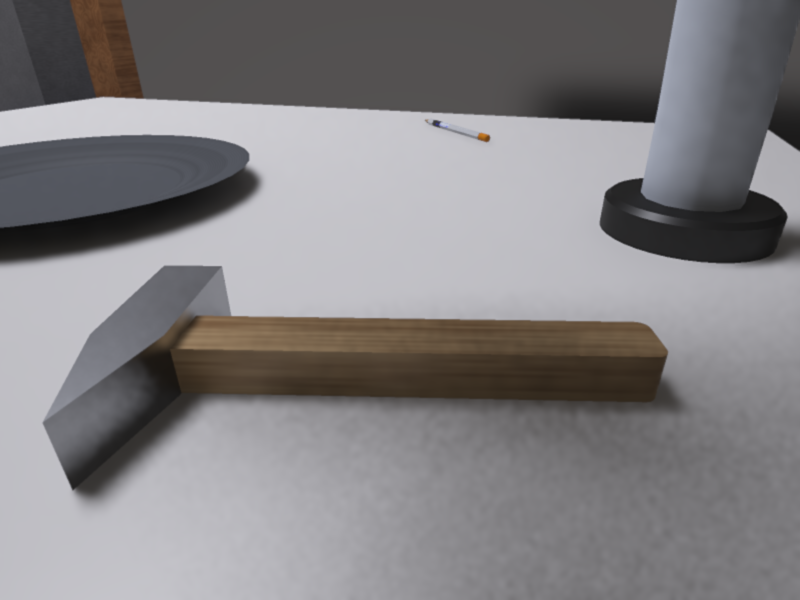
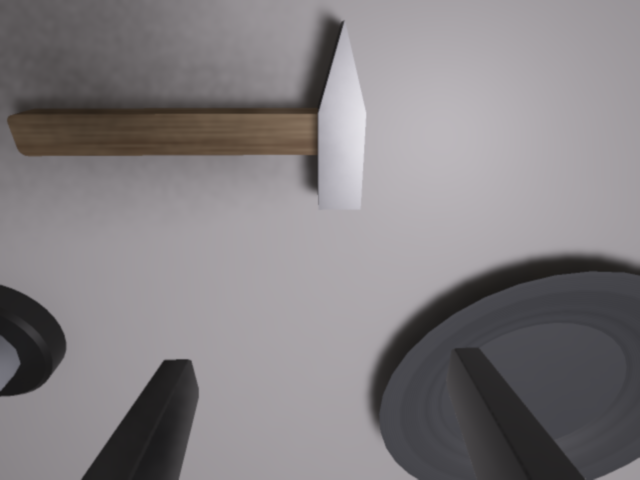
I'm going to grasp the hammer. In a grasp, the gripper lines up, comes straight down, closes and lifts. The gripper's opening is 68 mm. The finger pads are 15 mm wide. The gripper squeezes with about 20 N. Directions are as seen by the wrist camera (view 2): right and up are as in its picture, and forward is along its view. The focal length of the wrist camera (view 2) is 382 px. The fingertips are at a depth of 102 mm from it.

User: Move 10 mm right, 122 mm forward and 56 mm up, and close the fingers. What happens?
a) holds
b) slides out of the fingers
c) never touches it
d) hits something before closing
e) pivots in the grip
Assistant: a

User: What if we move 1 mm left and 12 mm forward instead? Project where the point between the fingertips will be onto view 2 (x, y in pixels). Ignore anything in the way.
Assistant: [318, 356]

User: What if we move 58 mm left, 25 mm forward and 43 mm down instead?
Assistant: [147, 473]

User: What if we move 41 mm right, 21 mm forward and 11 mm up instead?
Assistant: [448, 315]

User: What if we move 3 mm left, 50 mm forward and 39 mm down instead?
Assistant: [314, 426]
